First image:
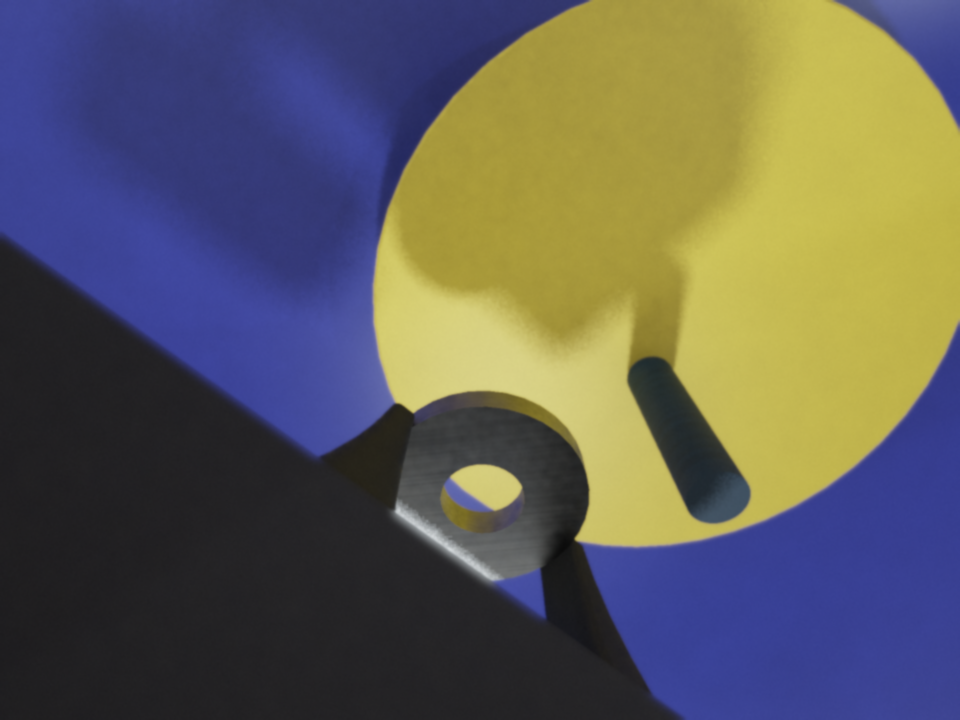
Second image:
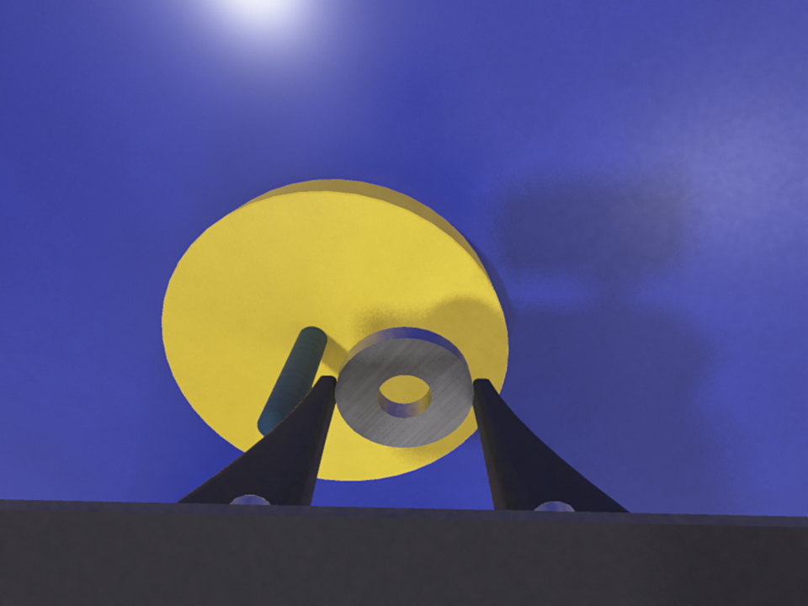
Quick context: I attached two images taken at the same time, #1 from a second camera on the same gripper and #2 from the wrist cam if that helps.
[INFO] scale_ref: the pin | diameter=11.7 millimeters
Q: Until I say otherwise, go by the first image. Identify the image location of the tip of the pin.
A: (718, 498)

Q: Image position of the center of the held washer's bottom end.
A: (483, 479)

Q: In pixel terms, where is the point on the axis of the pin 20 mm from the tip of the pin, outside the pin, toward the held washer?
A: (765, 582)

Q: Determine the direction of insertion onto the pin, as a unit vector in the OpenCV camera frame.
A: [0.00, -0.43, 0.90]

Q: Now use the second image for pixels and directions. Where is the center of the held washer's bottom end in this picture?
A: (404, 383)

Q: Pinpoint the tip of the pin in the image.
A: (277, 427)

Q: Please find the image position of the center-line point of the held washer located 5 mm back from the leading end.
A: (404, 396)

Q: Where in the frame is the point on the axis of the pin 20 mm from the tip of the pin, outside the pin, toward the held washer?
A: (252, 486)

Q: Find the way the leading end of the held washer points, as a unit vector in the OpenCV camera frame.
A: [-0.01, -0.45, 0.89]

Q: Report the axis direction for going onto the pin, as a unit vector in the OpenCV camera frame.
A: [0.01, -0.46, 0.89]

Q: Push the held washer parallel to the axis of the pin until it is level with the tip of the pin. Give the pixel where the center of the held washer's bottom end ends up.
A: (404, 367)

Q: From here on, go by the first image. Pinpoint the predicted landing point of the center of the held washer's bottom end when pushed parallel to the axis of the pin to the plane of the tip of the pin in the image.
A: (482, 456)

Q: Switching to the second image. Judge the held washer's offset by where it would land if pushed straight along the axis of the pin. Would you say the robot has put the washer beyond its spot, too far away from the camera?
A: No

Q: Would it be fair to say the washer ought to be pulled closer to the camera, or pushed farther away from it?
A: pushed

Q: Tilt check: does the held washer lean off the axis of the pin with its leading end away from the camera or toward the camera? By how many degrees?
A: 1° away

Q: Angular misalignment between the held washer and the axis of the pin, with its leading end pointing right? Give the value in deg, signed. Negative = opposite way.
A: -1

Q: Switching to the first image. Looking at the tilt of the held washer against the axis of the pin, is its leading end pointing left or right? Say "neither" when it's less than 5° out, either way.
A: neither
